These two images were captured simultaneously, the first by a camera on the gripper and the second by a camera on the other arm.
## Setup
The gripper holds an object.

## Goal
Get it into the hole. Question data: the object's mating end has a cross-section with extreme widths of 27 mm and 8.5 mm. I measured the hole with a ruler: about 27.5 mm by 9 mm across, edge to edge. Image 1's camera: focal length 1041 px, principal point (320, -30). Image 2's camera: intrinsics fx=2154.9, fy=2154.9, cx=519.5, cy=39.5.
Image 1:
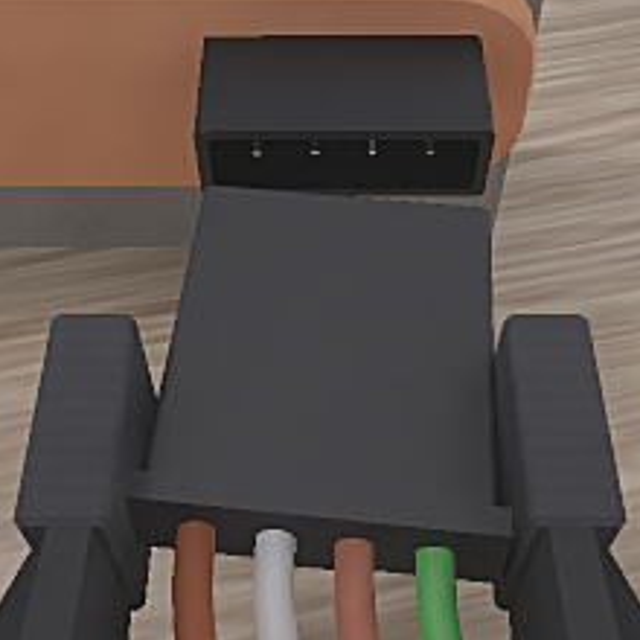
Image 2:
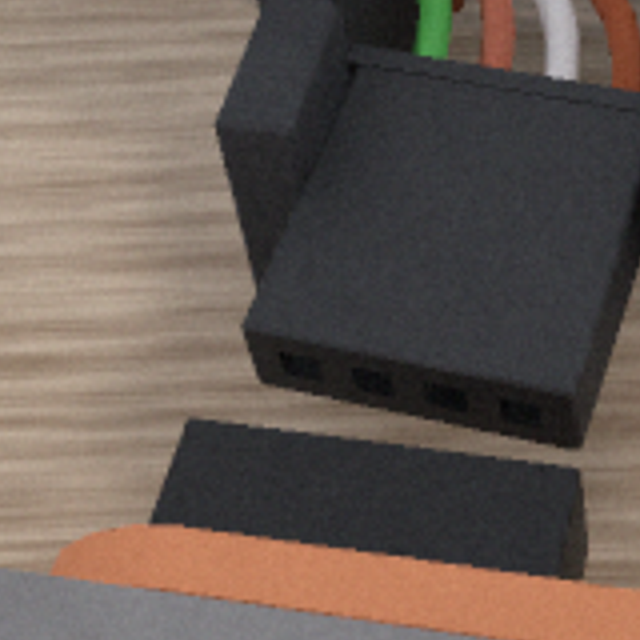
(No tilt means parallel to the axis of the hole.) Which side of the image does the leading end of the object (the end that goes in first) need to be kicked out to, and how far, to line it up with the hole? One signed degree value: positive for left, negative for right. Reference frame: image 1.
5°

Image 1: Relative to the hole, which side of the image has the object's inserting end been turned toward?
Right

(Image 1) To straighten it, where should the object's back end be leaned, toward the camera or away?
It should be leaned away from the camera.

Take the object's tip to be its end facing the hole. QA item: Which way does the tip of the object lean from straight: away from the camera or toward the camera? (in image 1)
The tip leans 5° away from the camera.

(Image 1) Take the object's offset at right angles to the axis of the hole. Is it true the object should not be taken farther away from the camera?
No

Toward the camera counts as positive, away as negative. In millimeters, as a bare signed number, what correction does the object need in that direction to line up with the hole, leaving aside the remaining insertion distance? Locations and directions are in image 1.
-1.7
